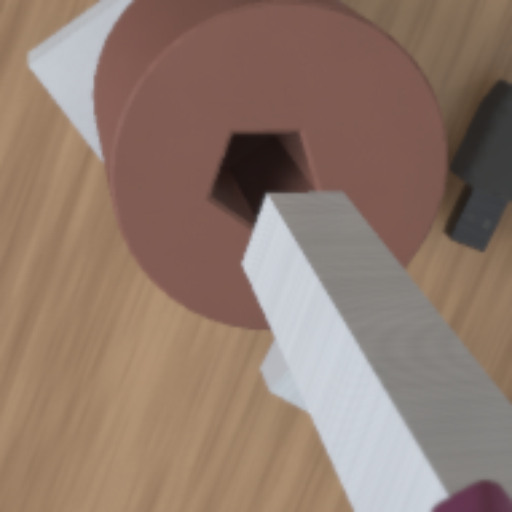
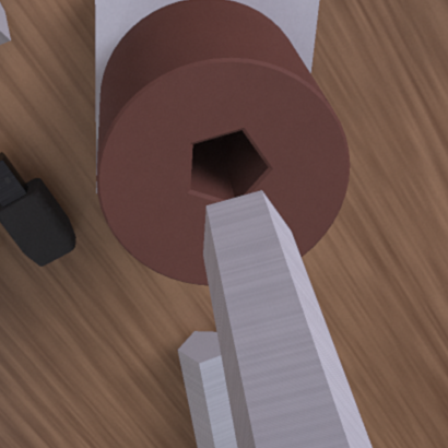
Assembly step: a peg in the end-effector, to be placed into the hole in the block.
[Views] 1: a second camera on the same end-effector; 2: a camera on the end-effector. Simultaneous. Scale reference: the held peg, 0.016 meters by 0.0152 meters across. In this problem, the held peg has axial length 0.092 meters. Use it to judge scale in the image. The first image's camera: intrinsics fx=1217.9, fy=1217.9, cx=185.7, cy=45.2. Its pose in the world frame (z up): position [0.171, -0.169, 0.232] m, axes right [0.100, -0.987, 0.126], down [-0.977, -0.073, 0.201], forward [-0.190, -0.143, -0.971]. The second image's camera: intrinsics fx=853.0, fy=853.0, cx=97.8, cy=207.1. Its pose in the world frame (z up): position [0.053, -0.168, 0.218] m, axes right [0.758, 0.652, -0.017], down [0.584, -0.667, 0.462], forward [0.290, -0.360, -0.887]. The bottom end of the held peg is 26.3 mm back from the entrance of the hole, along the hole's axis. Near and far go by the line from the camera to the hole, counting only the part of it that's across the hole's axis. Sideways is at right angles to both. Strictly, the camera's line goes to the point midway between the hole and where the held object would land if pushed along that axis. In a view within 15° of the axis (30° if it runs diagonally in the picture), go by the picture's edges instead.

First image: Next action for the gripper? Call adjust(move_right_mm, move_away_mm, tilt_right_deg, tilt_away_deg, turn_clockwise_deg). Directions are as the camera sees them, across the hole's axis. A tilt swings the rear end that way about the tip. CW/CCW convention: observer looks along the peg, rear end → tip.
adjust(0.2, -0.1, 0, 0, 0)
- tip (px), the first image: [303, 242]
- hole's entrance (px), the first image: [265, 178]
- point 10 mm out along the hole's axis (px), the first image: [278, 200]
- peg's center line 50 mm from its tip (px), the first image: [426, 443]
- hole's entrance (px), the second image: [226, 168]
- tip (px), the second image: [243, 230]
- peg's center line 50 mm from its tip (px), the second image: [296, 426]
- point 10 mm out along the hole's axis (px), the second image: [232, 190]
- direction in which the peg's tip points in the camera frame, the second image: [0.02, -0.46, 0.89]
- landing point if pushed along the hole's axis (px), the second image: [226, 168]
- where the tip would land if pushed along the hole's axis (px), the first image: [264, 179]
